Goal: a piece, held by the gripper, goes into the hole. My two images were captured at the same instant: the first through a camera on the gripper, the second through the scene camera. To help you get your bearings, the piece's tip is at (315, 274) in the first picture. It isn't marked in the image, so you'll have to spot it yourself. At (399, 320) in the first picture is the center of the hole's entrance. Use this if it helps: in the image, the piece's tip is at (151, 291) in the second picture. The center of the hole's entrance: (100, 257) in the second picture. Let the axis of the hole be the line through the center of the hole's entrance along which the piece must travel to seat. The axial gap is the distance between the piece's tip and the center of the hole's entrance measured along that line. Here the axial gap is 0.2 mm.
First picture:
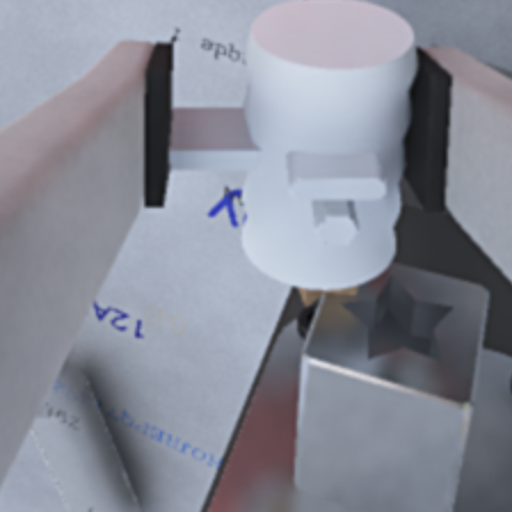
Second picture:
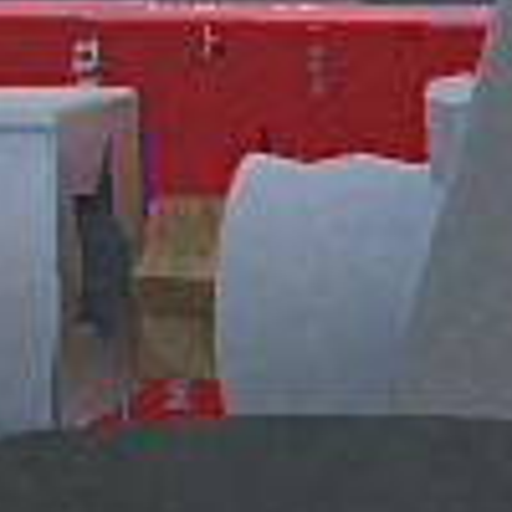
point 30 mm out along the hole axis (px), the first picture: (423, 134)
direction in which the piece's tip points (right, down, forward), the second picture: [-0.95, 0.01, 0.31]
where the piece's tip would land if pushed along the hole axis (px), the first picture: (315, 275)
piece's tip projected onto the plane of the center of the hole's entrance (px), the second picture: (149, 291)
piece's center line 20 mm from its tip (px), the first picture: (323, 159)

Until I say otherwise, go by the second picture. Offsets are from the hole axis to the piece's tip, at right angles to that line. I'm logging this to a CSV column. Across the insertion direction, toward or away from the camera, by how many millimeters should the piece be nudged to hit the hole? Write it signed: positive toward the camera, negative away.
12.6

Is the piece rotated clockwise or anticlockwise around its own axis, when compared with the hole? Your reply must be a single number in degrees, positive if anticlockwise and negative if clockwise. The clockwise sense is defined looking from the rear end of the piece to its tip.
21

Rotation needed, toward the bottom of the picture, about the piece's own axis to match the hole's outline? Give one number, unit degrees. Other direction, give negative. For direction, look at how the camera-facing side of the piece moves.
-21

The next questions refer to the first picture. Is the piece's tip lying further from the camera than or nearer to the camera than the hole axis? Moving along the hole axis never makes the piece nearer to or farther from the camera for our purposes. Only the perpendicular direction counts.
further

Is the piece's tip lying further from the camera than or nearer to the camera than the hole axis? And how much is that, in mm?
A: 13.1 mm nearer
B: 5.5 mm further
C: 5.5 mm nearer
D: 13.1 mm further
B
